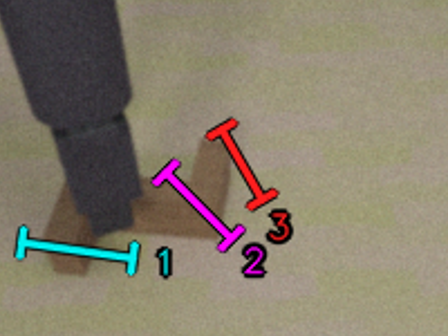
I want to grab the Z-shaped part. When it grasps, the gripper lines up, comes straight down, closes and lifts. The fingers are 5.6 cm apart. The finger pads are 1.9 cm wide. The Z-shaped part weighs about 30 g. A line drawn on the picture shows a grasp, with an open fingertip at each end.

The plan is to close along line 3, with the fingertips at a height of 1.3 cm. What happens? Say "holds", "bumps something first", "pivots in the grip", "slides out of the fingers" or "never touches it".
slides out of the fingers
